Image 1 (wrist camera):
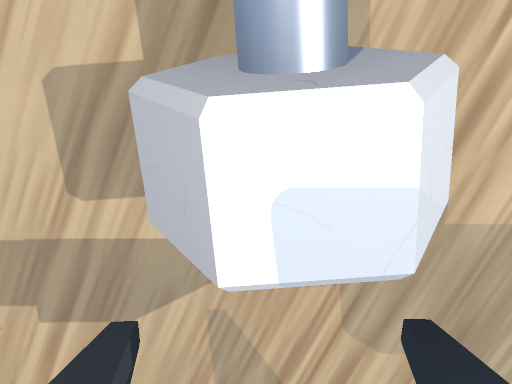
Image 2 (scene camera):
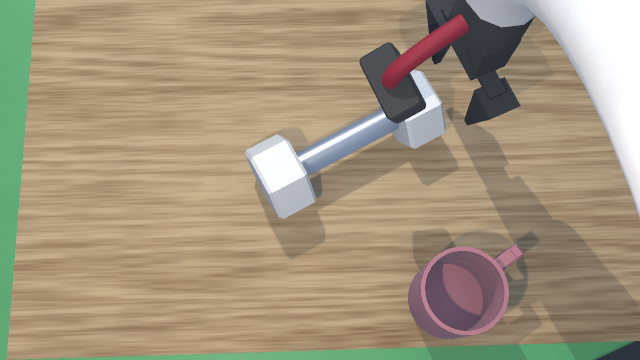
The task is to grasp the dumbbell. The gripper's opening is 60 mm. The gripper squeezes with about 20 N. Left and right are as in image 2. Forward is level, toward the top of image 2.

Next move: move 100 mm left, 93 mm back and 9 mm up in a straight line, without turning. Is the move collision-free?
No
